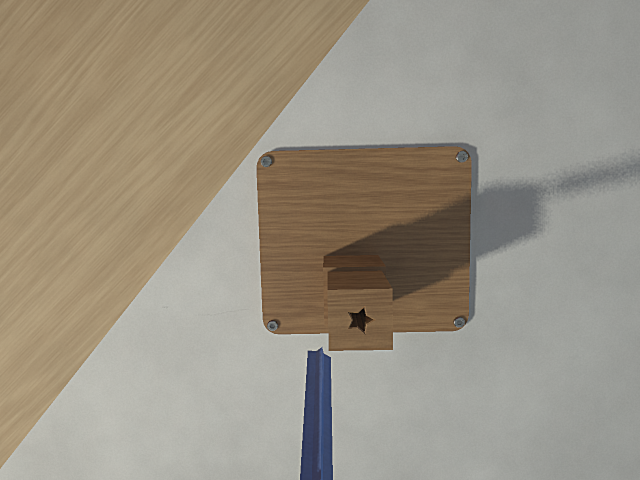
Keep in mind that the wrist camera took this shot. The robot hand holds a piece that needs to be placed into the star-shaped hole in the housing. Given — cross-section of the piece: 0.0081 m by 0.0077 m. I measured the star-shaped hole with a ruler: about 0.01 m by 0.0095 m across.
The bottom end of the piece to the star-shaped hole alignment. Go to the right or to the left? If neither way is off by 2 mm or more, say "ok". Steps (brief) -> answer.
Leading end at [318, 356], star-shaped hole at [360, 320]
Gap along the axis ≈ 27.3 mm
Pushed straight in, it lands at [319, 330]
Its miss has a component of 41.6 px to the left
Scale that way ≈ 2.55 px/mm
Offset = 41.6 / 2.55 = 16.3 mm
Answer: right
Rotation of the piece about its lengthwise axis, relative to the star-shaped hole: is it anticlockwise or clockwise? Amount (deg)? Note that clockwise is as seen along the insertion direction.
clockwise, 3°
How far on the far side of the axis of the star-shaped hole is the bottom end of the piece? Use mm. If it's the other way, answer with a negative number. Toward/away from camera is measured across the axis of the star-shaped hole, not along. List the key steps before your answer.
Leading end at [318, 356], star-shaped hole at [360, 320]
Gap along the axis ≈ 27.3 mm
Pushed straight in, it lands at [319, 330]
Its miss has a component of 6.5 px further from the camera
Scale that way ≈ 2.47 px/mm
Offset = 6.5 / 2.47 = 2.6 mm
Answer: 2.6
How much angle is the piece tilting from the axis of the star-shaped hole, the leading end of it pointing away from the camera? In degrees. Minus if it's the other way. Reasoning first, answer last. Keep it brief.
Leading end at [318, 356]
30 mm back along its center line: [316, 425]
If it were straight, that would be at [315, 400]
The difference has a component of 27.2 px further from the camera
At about 3.51 px/mm, that's 27.2 / 3.51 = 7.7 mm
Its rear end leans asin(7.7 / 30) = 15° that way, so its leading end points nearer to the camera
Answer: -15
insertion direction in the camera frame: [0.02, -0.13, 0.99]
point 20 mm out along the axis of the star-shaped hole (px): [364, 337]
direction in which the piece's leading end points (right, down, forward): [0.01, -0.38, 0.92]
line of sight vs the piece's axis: 37°
